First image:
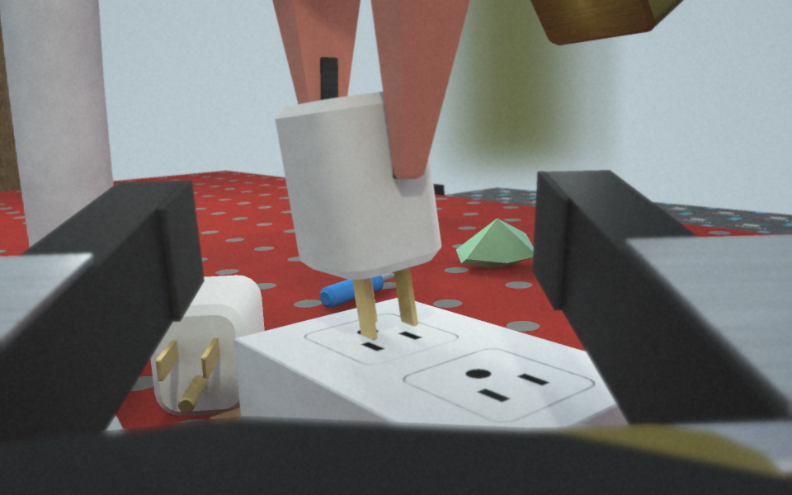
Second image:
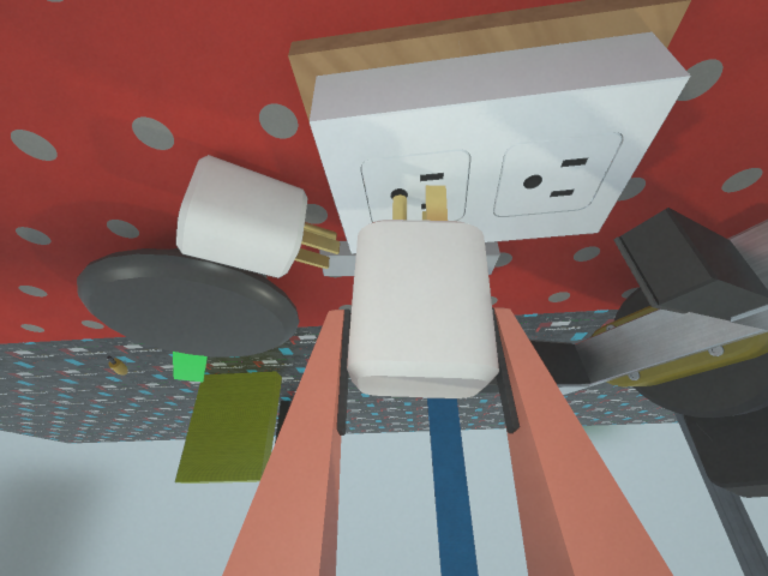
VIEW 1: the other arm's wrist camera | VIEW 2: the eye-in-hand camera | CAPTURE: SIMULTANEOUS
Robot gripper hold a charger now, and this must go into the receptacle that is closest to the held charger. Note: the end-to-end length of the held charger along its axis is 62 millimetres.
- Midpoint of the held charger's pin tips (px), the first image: (380, 327)
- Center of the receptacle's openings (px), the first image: (380, 336)
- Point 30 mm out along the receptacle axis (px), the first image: (375, 228)
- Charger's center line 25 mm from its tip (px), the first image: (366, 237)
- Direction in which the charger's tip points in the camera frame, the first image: [0.14, 0.97, 0.20]
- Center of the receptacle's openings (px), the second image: (416, 193)
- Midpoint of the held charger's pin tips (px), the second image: (417, 199)
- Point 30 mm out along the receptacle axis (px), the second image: (423, 266)
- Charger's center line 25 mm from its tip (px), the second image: (418, 264)
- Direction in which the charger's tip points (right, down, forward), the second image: [0.03, -0.89, 0.45]
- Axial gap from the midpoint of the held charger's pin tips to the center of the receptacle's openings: 3 mm
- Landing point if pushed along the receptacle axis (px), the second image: (417, 193)
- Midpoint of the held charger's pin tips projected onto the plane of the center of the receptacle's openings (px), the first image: (380, 336)
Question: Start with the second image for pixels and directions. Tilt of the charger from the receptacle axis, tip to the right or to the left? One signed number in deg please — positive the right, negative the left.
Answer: +4
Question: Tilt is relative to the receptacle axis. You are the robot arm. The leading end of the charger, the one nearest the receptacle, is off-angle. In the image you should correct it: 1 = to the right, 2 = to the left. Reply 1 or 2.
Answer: 2
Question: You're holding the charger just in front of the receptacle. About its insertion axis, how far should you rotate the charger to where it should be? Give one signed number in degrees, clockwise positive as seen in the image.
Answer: -6°
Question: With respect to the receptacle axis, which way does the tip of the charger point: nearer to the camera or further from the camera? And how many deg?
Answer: 5° nearer
